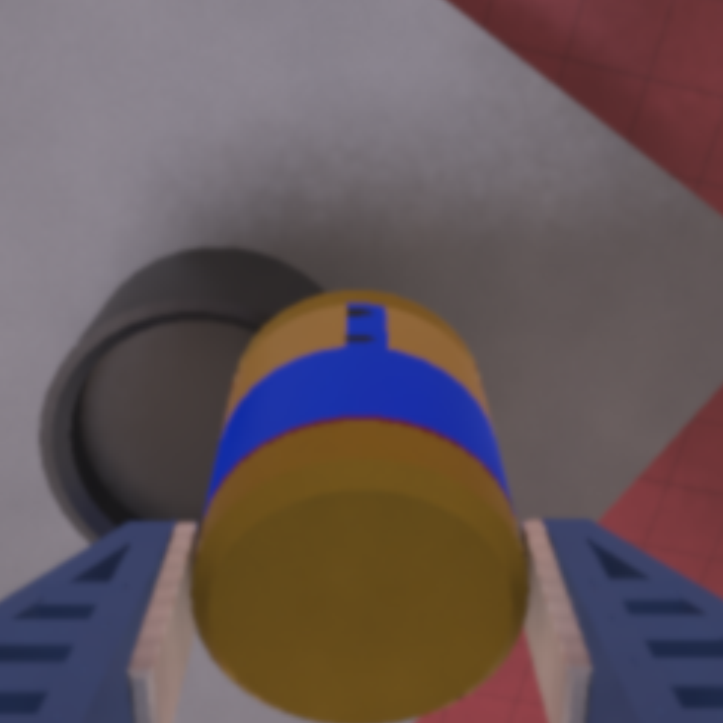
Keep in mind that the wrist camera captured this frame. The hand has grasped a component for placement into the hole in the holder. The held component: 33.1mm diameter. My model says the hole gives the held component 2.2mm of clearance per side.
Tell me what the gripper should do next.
Tilt the component's back end 5° to the near side, pivoting on its leading end. Shift the component 19.5 mm left and 12.5 mm to the far side. Then slide it straight in.
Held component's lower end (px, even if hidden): (357, 398)
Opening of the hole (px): (202, 453)
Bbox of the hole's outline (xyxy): [67, 326, 337, 568]
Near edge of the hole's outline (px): (219, 328)
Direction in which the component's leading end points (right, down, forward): [-0.02, -0.47, 0.88]
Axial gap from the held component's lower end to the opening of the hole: 1.4 mm
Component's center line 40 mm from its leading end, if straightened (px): (357, 562)
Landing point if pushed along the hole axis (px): (357, 394)
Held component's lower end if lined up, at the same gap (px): (201, 457)
